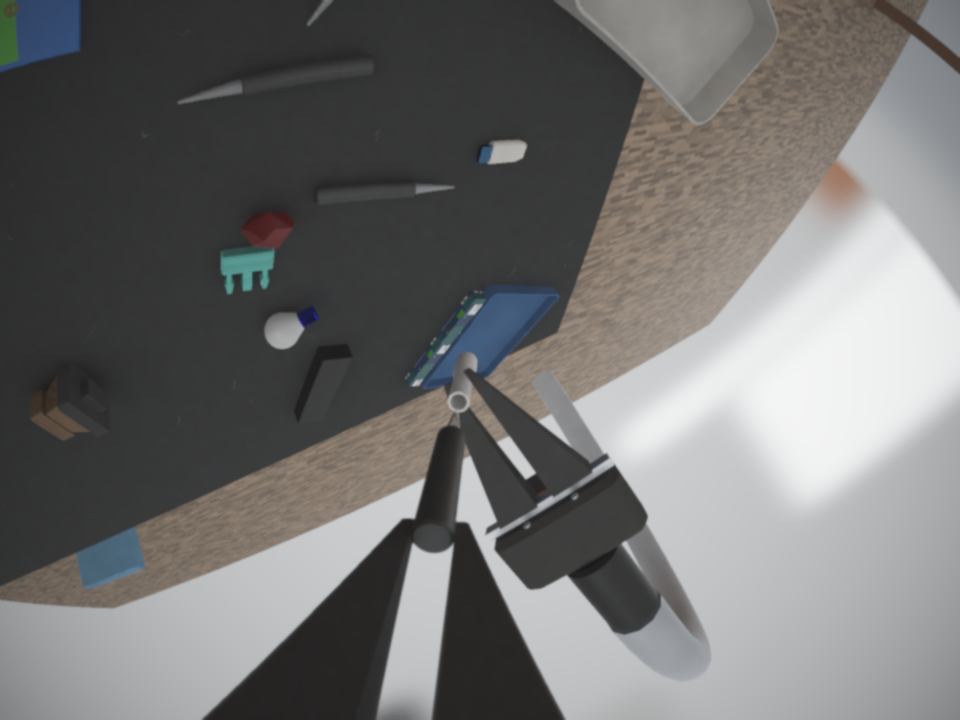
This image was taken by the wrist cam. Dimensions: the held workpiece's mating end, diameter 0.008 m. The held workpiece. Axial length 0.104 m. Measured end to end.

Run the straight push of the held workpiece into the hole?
Yes. It's lined up and straight, so push it straight in.
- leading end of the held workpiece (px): [456, 409]
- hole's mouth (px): [458, 402]
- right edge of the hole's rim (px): [466, 403]
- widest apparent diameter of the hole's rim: 17 px
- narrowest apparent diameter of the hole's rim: 16 px
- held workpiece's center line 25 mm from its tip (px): [452, 429]
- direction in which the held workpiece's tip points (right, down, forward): [0.01, -0.23, 0.97]
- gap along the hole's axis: 12.3 mm
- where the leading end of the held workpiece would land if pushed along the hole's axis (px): [458, 401]
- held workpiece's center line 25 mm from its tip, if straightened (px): [452, 429]
